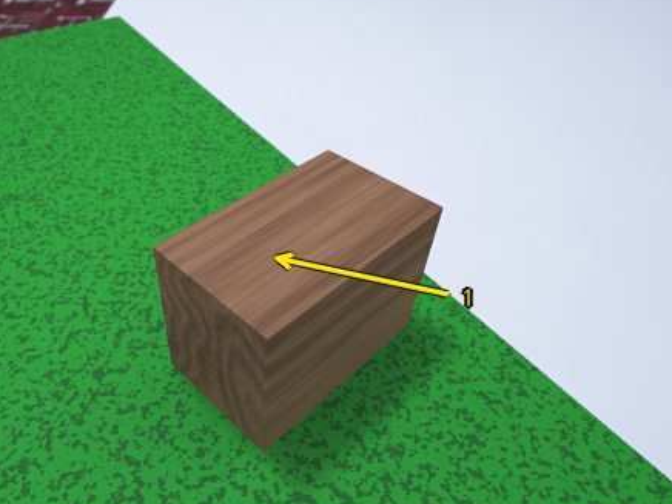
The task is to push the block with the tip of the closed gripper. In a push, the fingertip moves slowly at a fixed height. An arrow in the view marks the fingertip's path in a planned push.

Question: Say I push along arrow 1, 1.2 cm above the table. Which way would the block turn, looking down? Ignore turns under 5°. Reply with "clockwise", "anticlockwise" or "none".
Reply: anticlockwise

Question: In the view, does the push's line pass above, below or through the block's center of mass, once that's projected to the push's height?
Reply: Above it

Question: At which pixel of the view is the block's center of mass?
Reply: (297, 290)

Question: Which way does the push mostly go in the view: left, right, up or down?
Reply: left
